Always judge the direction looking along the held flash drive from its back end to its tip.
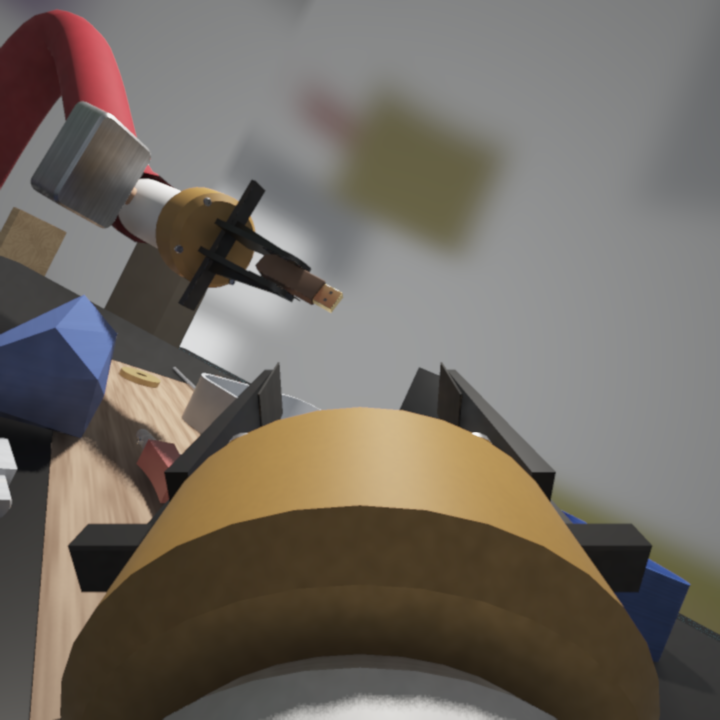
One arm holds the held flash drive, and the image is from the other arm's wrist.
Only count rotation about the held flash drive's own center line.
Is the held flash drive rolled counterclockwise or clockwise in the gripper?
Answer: Counterclockwise

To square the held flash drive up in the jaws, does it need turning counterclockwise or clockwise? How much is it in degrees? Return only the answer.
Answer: 19° clockwise
